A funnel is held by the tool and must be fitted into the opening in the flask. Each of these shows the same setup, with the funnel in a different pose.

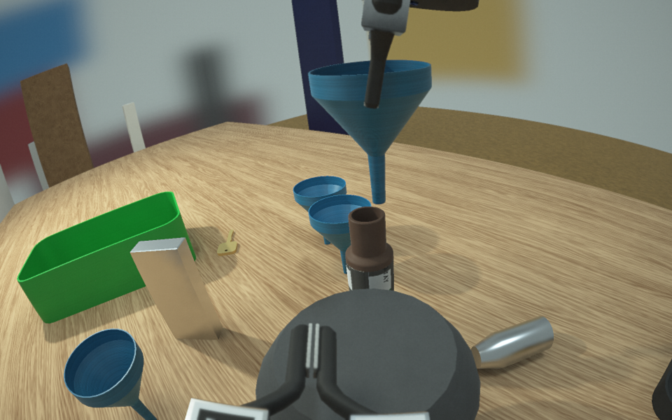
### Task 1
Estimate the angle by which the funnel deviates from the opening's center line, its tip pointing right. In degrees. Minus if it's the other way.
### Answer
0
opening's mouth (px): [366, 214]
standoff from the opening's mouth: 2 mm

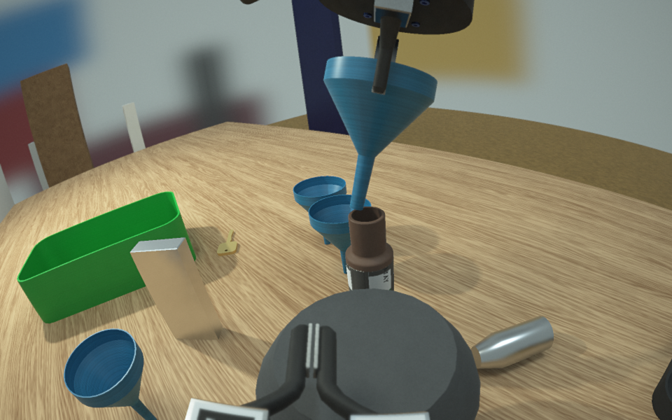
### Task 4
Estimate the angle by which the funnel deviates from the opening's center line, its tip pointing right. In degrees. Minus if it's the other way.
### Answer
-16
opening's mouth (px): [366, 214]
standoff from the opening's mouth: 2 mm

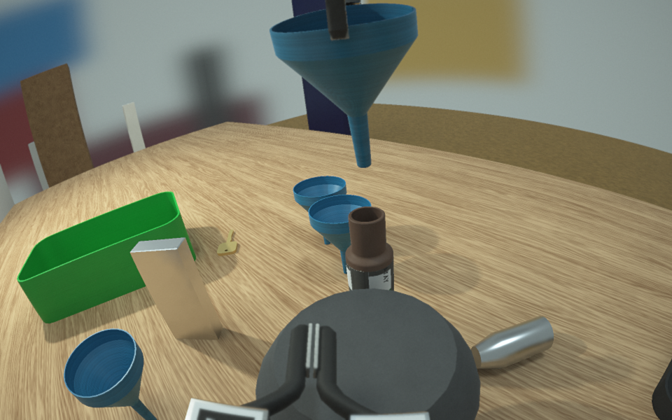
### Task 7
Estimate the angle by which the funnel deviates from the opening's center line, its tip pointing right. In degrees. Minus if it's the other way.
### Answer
2
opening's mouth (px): [366, 214]
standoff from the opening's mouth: 27 mm
